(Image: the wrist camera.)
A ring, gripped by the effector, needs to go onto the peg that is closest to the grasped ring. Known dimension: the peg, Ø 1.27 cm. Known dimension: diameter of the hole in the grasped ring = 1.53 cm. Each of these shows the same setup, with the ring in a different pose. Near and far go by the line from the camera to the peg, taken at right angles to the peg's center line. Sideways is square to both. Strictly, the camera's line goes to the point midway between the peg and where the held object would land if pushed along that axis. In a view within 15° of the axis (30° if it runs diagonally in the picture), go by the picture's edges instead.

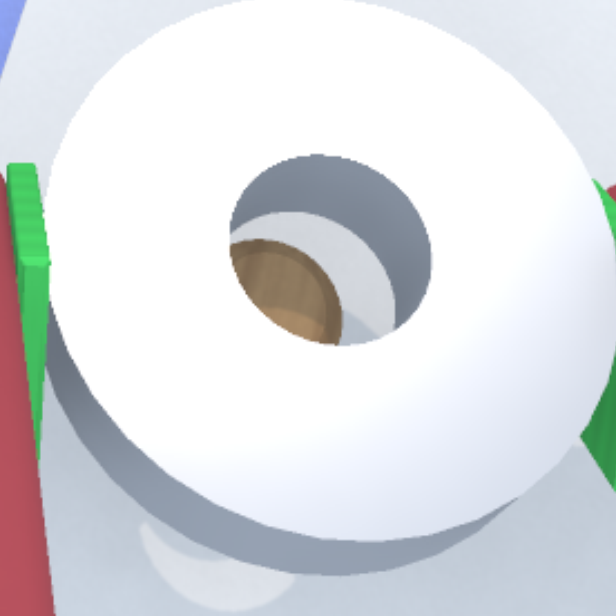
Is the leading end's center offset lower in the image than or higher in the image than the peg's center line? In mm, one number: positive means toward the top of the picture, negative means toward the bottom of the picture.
0.0
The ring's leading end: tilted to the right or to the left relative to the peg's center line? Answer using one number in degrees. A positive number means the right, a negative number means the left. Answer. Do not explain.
1
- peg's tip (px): (269, 307)
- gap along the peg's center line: 2.1 mm

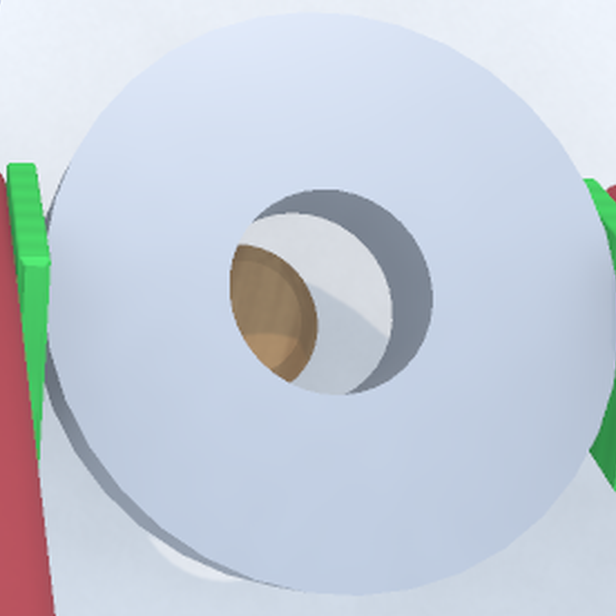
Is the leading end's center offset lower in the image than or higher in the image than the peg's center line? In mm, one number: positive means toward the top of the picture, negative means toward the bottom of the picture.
0.5
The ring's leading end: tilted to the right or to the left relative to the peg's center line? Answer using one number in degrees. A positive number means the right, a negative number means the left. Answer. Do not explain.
0
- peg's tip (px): (245, 316)
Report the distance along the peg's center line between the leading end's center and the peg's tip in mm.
Hard to tell when looking along the axis: about 0 to 15 mm. A side view would help.

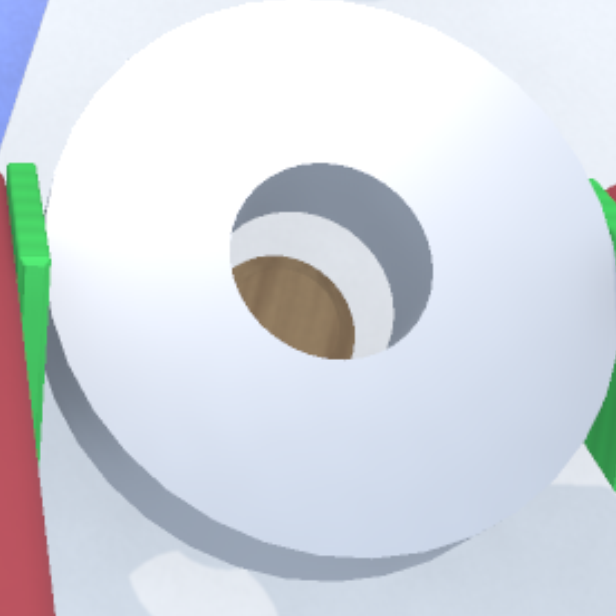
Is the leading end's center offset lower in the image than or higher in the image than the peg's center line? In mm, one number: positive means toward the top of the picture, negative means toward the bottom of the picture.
0.0
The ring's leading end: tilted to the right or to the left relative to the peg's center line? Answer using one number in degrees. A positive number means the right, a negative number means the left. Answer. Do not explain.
0
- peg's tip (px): (284, 322)
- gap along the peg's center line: 6.0 mm

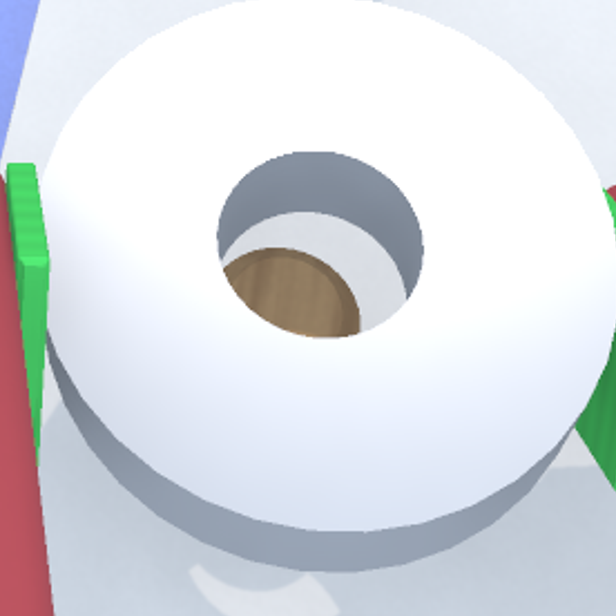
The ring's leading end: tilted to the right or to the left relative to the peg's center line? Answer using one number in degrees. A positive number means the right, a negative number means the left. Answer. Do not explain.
2
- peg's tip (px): (284, 309)
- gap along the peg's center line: 1.9 mm

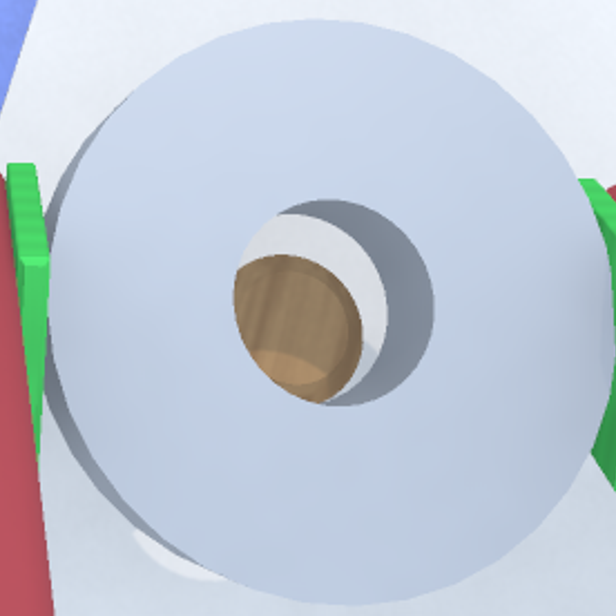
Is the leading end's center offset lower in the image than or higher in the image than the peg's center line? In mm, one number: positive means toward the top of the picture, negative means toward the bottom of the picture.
1.1
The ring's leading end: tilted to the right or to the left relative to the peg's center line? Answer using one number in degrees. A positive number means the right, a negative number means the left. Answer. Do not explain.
0
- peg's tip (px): (292, 327)
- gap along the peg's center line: 2.5 mm
